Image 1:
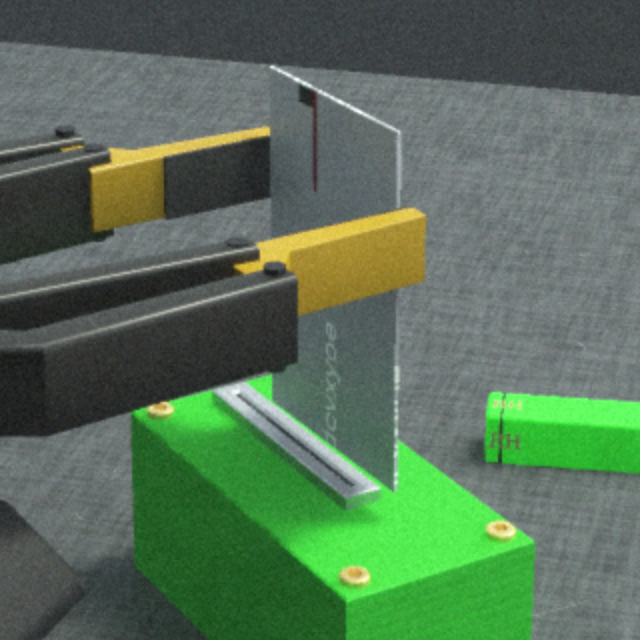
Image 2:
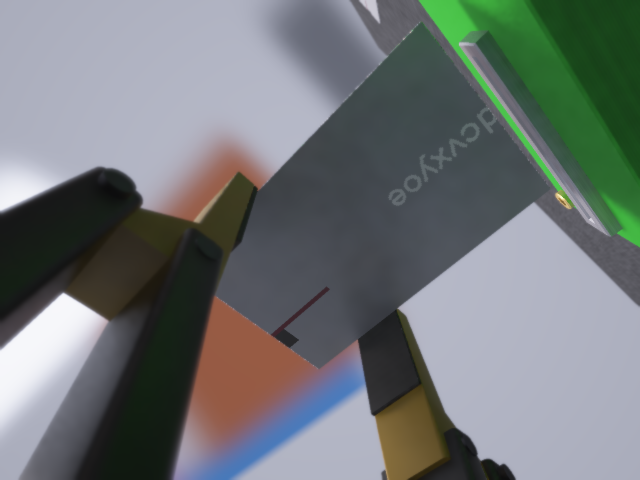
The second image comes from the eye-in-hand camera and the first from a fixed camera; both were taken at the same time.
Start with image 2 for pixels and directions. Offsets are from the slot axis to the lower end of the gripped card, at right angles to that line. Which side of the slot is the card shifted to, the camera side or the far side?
The camera side, 4 mm.
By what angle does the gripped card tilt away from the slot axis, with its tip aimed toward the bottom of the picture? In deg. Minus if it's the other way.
-1
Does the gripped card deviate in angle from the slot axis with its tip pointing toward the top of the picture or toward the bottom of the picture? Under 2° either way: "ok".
ok
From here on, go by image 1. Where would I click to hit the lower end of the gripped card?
(332, 445)
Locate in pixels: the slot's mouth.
(292, 436)
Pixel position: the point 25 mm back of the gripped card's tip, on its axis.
(332, 348)
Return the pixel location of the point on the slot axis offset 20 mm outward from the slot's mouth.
(292, 360)
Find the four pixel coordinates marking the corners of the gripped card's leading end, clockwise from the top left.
(275, 404), (278, 403), (394, 490), (390, 491)
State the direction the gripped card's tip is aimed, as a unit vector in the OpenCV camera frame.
[0.02, 0.95, 0.33]
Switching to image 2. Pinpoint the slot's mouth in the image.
(539, 147)
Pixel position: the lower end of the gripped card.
(492, 112)
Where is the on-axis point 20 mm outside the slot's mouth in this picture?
(470, 202)
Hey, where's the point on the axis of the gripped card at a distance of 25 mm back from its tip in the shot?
(410, 185)
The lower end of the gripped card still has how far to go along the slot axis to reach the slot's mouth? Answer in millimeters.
3 mm
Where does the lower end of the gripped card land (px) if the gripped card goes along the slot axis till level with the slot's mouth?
(503, 103)
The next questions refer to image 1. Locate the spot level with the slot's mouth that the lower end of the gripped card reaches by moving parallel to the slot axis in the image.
(332, 457)
